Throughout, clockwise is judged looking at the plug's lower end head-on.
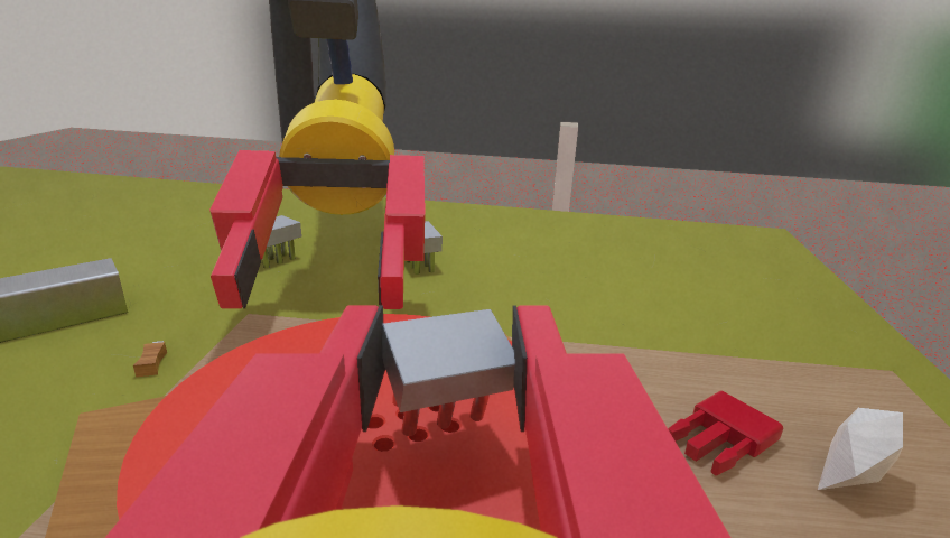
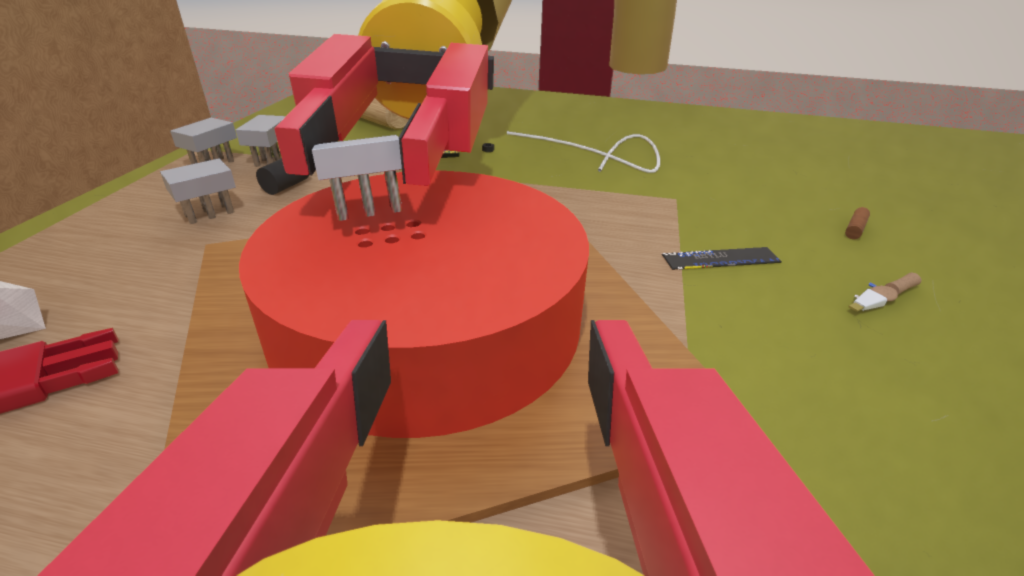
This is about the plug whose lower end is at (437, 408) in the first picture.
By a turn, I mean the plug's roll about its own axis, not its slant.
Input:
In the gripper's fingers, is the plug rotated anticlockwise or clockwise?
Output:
clockwise
